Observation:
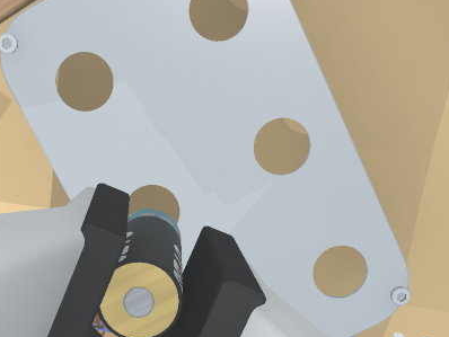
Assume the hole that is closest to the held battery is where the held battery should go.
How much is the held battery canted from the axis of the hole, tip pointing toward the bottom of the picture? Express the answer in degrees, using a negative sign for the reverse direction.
1
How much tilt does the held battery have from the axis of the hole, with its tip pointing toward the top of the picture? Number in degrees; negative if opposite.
-1
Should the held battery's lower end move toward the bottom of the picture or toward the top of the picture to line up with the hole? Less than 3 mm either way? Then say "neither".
neither
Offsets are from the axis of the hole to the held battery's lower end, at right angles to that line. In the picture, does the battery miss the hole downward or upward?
It misses upward in the picture.
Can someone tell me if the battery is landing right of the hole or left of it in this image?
It's landing left of it.
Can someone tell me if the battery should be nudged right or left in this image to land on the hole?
It should be nudged right.
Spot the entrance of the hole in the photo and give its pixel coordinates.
[152, 212]
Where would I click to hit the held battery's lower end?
[149, 239]
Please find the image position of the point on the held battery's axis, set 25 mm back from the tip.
[145, 265]
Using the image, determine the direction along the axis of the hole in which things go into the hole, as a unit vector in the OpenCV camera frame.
[0.00, -0.25, 0.97]
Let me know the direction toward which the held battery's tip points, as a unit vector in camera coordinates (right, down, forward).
[0.04, -0.24, 0.97]
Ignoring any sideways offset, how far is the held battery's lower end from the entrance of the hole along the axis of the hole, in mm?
Hard to tell from nearly end-on: roughly 34 to 57 mm. A look from the side would settle it.
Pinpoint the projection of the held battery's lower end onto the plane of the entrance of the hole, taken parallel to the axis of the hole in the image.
[147, 205]
